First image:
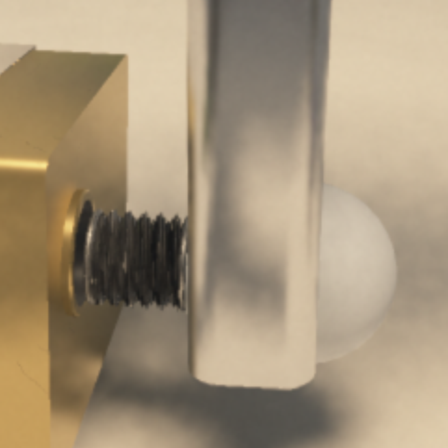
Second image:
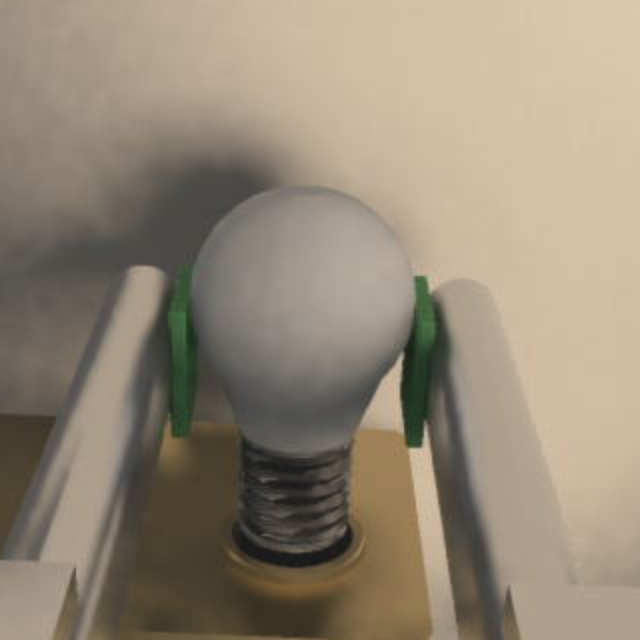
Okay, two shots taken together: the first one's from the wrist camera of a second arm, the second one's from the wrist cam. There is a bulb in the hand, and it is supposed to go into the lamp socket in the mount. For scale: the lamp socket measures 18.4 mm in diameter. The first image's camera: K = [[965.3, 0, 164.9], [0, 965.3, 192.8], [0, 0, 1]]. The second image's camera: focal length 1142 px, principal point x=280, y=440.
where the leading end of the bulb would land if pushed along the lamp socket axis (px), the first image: x=84, y=255
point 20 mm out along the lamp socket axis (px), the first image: x=200, y=261
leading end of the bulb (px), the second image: x=292, y=523
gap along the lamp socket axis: 1.2 mm
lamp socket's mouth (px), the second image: x=292, y=532
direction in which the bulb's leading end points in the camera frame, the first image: [-0.99, -0.06, 0.11]
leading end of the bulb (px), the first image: x=91, y=256
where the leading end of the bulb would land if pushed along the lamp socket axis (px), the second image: x=292, y=530
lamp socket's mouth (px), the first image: x=84, y=252
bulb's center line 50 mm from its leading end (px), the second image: x=306, y=199
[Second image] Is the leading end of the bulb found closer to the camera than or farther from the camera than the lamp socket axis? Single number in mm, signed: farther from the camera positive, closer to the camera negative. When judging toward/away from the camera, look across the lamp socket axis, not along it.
0.6
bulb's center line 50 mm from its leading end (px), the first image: x=388, y=277
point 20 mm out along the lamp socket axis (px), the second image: x=297, y=414
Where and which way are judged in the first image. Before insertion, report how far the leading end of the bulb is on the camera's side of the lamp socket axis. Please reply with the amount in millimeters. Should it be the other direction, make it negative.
-0.2
